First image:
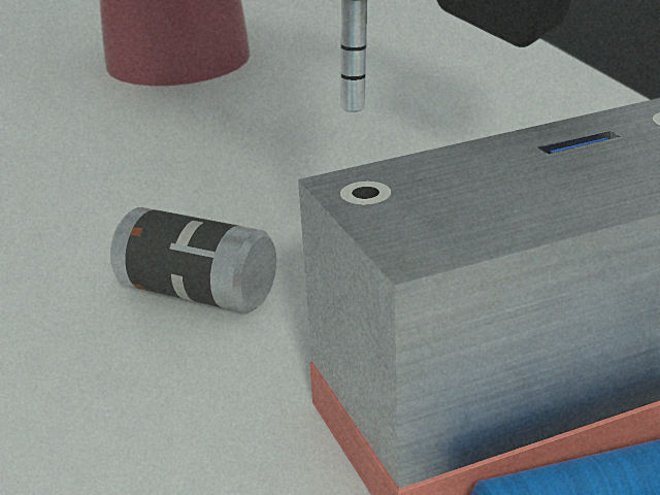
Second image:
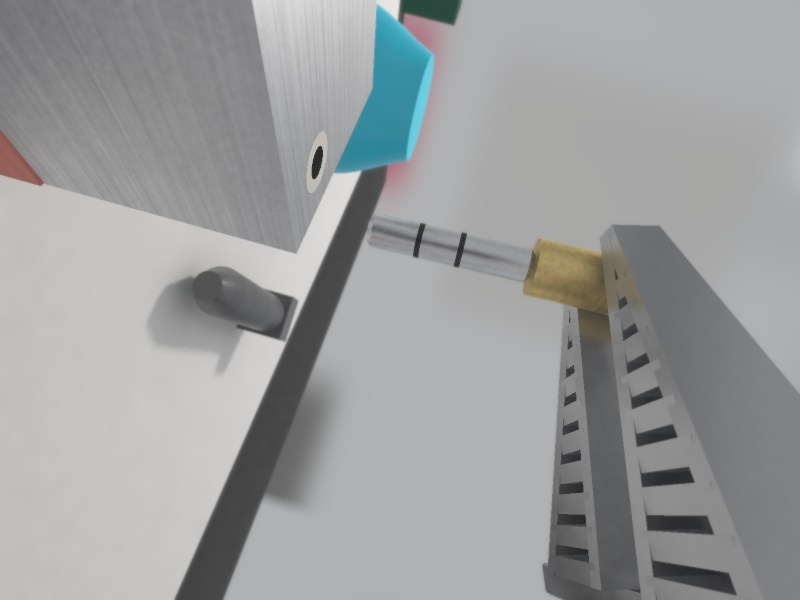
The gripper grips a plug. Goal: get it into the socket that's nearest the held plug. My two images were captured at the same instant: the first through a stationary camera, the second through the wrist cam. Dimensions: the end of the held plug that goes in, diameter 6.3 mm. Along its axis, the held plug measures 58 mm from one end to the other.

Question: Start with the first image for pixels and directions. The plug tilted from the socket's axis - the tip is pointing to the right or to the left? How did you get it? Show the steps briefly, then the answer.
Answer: Tip at (352, 109)
20 mm back along its center line: (353, 33)
If it were straight, that would be at (349, 34)
The difference has a component of 4.6 px to the right
At about 4.03 px/mm, that's 4.6 / 4.03 = 1.1 mm
Its back end leans asin(1.1 / 20) = 3° that way, so its tip points to the left
Answer: Left
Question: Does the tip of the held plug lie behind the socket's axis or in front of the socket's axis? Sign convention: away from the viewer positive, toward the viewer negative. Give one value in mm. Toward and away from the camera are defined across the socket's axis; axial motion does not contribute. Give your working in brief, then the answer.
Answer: The first image: tip at (352, 109), socket at (365, 192)
The second image: tip at (369, 229), socket at (317, 162)
Let g be the gap along the axis, d the offset away from the first image's camera, and s the offset to the right in the first image
s ≈ -2.5 mm
In the first image it looks 21.5 mm out along the axis: 0.89 g + 0.45 d = 21.5
In the second image it looks 11.6 mm out along the axis: 0.96 g - 0.25 d - 0.11 s = 11.6
Solving: g = 16.0 mm, d = 16.1 mm
Answer: +16.1
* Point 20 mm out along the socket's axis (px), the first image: (362, 118)
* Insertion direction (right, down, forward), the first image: [0.05, 0.86, 0.50]
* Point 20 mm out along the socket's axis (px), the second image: (409, 187)
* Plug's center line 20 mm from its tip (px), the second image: (476, 253)
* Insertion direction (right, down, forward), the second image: [-0.96, -0.27, 0.04]
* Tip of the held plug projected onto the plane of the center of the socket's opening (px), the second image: (286, 206)
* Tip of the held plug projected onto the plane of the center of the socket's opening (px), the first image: (354, 165)
